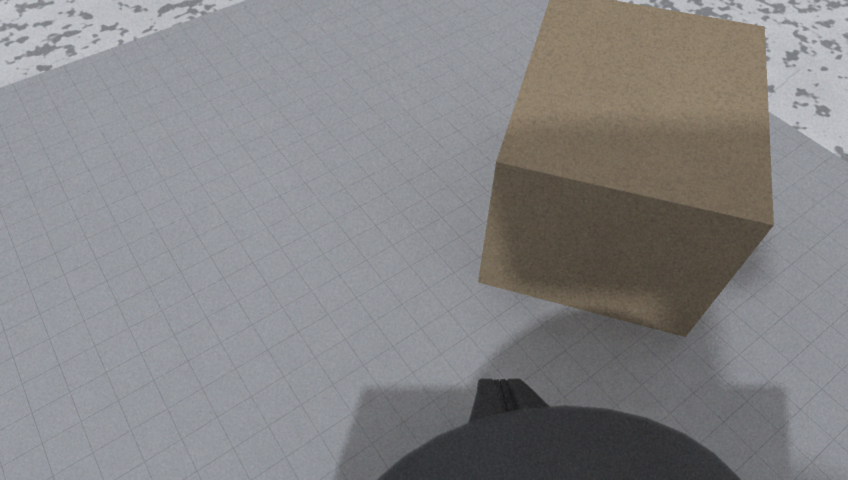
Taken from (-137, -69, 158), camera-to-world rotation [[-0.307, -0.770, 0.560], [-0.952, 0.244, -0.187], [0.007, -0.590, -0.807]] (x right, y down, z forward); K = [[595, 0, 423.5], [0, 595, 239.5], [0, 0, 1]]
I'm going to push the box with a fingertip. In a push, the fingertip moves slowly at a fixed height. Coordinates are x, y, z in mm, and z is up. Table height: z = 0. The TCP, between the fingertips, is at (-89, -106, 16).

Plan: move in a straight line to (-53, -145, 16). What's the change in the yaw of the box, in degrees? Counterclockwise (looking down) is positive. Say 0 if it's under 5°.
0

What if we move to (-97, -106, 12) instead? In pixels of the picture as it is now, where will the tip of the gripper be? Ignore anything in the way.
(509, 429)
